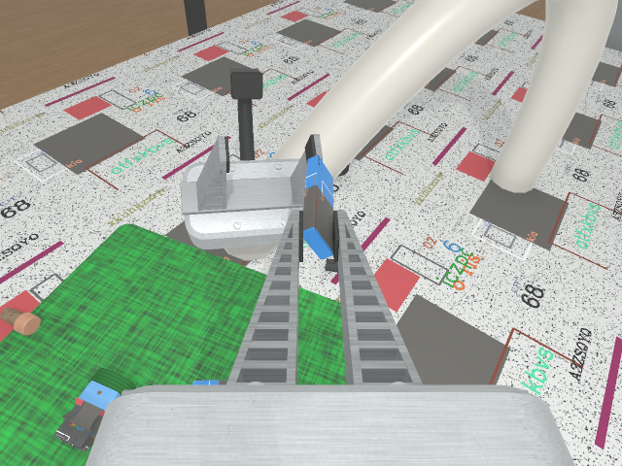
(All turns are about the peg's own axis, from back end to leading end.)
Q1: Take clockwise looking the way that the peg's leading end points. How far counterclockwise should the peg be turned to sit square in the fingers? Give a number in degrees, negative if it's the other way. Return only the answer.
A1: -30

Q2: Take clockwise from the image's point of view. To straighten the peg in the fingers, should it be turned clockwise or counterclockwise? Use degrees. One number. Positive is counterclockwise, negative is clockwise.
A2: -30

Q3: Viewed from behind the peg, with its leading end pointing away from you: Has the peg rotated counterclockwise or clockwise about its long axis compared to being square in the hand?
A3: Counterclockwise

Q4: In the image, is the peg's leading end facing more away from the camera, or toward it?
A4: Away
